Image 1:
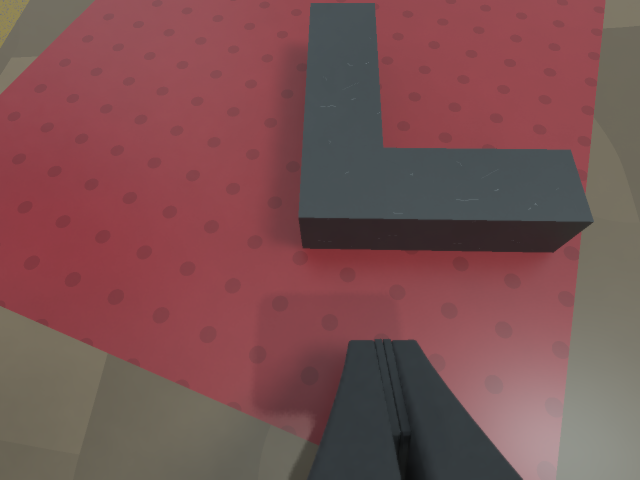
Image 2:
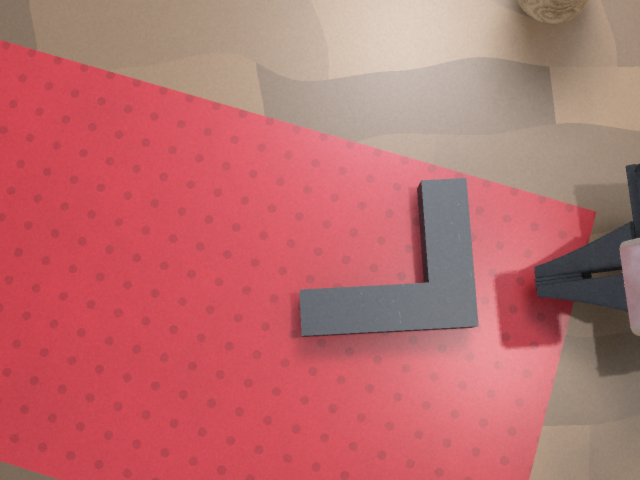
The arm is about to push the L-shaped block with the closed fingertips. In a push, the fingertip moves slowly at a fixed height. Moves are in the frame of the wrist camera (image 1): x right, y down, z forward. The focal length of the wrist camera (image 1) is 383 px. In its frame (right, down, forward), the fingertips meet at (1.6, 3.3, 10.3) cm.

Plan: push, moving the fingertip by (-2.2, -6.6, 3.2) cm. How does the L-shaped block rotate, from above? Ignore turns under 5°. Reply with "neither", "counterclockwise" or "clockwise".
clockwise
